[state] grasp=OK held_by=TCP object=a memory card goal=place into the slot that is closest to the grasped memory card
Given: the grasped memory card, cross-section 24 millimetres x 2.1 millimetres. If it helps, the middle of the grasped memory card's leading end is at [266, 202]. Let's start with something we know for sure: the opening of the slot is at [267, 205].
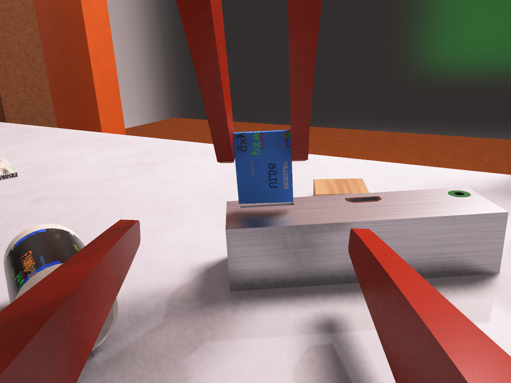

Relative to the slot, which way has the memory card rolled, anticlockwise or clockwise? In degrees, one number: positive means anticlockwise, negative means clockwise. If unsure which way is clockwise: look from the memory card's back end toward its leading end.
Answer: -7
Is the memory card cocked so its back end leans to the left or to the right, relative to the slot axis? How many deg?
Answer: Left, 1°
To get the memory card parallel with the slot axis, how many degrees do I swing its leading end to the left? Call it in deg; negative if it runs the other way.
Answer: 1
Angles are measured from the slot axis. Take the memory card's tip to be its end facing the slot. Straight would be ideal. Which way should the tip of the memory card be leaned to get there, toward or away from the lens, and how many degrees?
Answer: Toward the lens, 3°
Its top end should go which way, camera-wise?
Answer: Away from the camera.
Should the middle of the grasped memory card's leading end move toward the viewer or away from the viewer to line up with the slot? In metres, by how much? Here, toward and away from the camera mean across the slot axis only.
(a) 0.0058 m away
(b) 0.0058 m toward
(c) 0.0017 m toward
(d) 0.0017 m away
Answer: a
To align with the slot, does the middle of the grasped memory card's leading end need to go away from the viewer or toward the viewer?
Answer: Away
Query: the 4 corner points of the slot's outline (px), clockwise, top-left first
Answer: [240, 206], [293, 202], [294, 204], [240, 208]
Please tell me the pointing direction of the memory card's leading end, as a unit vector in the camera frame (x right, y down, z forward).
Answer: [0.07, 0.93, 0.37]
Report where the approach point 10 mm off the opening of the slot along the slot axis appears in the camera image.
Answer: [266, 184]
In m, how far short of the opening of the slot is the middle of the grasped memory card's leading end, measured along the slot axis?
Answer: 0.0037 m
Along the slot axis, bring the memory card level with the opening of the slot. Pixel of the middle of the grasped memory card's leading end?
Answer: [266, 210]
